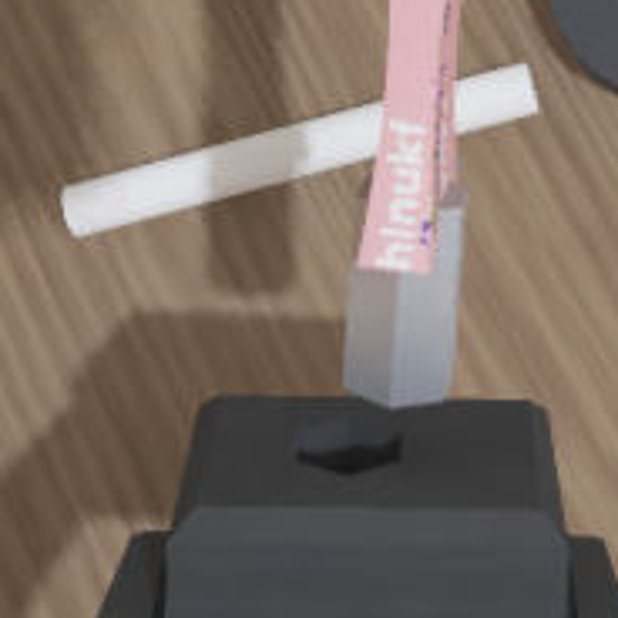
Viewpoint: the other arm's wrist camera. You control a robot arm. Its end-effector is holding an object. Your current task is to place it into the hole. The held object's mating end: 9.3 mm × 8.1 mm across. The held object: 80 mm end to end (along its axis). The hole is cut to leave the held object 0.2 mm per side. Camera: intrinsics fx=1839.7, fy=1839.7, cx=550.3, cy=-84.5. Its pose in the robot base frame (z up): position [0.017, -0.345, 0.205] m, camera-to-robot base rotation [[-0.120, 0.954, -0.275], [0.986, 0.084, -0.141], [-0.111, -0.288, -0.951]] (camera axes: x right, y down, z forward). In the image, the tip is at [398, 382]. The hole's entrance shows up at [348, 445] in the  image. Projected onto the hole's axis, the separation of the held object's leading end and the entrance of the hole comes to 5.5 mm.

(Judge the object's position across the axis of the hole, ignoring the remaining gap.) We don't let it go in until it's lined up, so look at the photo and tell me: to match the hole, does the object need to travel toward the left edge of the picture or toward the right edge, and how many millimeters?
Toward the left edge, 3.7 mm
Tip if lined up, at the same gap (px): [350, 380]
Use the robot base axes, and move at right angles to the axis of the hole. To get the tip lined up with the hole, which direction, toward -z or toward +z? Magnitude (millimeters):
+z, 0.5 mm
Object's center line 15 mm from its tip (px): [412, 202]
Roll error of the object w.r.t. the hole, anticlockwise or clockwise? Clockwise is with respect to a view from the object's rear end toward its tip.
Clockwise
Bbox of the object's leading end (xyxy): [346, 359, 449, 407]
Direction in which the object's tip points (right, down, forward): [-0.09, 0.98, 0.20]
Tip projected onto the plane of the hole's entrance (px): [395, 447]
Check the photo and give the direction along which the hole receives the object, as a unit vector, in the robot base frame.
[0.88, 0.00, -0.47]
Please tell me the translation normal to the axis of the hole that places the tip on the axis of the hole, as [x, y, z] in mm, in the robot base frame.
[0.3, -3.7, 0.5]
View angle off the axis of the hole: 62 deg
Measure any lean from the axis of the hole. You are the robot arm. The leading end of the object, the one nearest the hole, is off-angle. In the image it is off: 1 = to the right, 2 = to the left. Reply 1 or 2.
2
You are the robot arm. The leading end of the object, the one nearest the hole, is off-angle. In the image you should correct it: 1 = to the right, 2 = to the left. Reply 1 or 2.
1
